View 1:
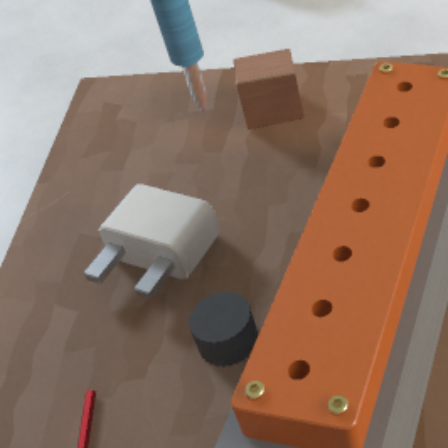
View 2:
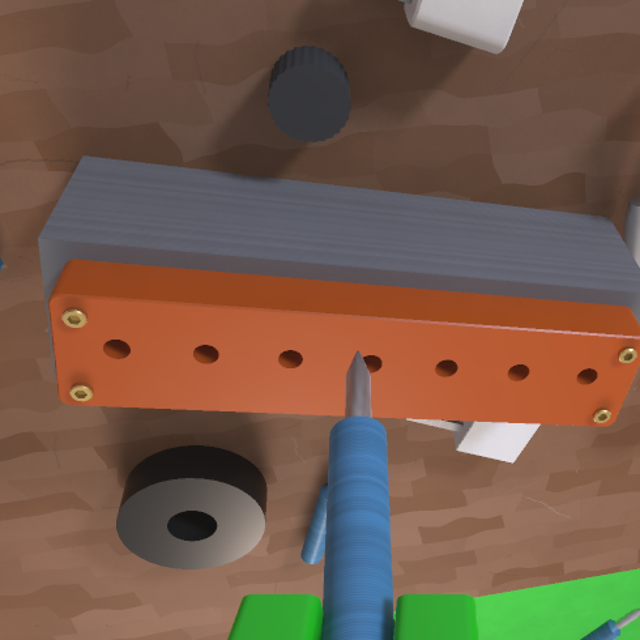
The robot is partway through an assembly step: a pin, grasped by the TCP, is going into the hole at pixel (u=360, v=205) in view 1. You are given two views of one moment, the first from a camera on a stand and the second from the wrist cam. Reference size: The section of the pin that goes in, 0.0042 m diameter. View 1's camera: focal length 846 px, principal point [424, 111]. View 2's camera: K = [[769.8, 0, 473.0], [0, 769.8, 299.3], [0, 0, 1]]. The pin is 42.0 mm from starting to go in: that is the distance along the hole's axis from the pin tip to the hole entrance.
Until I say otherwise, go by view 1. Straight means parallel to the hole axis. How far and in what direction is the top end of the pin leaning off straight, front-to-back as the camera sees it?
3° toward the camera

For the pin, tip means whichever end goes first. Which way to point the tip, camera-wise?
Toward the camera.

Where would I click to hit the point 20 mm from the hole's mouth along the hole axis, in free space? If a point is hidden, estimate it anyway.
[353, 159]

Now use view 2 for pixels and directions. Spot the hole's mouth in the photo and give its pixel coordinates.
[370, 364]

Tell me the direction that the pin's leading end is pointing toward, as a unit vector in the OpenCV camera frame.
[-0.12, -0.59, 0.80]

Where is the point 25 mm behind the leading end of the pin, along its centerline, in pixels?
[358, 458]

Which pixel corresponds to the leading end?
[358, 352]

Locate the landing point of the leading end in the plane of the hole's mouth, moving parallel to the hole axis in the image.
[349, 230]

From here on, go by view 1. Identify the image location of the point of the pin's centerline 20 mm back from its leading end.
[187, 56]

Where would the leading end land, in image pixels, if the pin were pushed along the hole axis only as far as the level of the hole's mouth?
[234, 213]

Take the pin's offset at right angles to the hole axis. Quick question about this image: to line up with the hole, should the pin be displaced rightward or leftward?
It should be displaced rightward.

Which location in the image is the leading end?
[204, 111]
